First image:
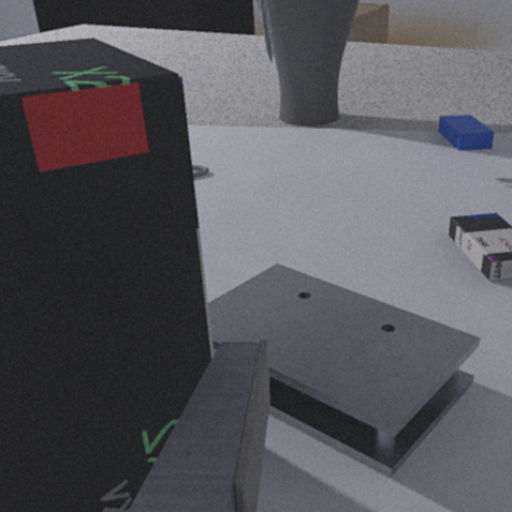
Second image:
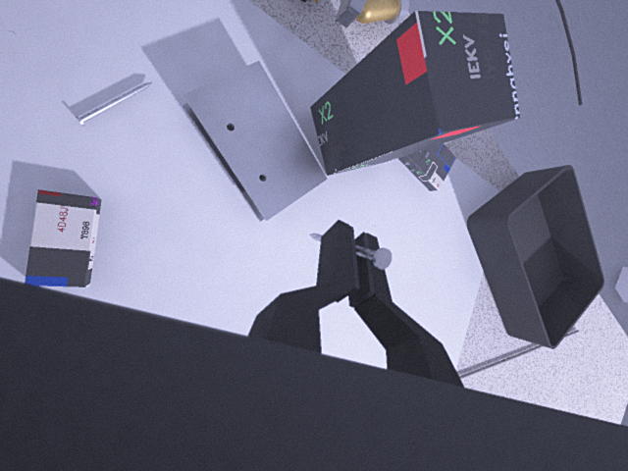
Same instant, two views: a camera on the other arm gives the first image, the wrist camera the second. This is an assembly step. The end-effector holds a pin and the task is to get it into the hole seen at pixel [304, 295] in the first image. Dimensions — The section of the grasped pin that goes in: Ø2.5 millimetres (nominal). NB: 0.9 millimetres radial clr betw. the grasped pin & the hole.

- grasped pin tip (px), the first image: (271, 62)
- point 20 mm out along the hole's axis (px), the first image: (303, 238)
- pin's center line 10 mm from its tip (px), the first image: (266, 27)
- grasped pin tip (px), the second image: (309, 234)
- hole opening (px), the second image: (262, 177)
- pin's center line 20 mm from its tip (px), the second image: (339, 244)
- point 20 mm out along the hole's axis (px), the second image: (273, 171)
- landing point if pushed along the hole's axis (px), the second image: (262, 234)
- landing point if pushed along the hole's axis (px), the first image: (279, 252)

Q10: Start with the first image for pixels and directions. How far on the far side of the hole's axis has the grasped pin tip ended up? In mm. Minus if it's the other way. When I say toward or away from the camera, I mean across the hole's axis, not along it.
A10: 30.9

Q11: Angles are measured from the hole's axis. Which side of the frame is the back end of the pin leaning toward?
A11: Left

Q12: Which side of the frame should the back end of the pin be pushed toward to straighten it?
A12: Right

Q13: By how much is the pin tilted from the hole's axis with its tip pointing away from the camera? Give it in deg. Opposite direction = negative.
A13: -7

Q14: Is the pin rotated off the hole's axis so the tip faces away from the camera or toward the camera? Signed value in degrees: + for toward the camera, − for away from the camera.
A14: 7

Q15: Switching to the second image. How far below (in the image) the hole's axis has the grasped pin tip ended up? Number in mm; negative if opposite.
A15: 30.2

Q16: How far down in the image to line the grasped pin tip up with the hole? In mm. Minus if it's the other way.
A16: -30.2
